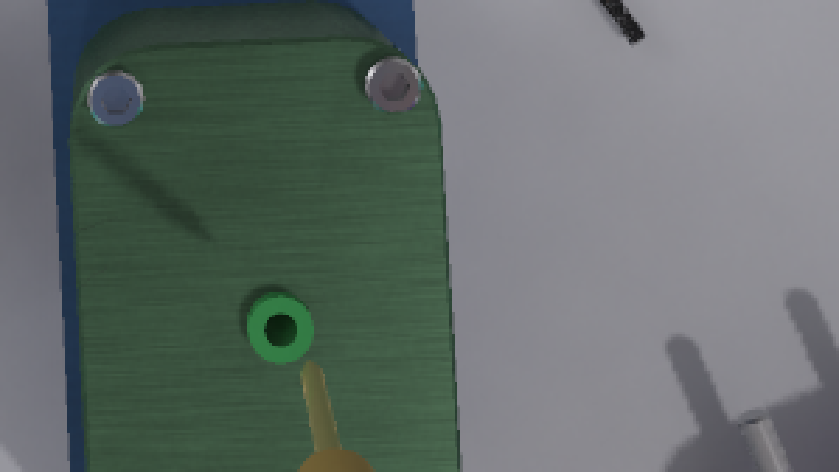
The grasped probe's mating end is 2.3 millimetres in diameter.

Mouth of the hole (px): (280, 330)
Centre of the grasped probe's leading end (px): (309, 360)
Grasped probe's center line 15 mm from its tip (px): (323, 429)
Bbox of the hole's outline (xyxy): [264, 313, 297, 347]

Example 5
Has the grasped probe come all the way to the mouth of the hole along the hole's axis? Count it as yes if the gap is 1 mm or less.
No
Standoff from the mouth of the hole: 12.3 mm
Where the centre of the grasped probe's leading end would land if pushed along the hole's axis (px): (293, 315)
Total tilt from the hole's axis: 3 degrees
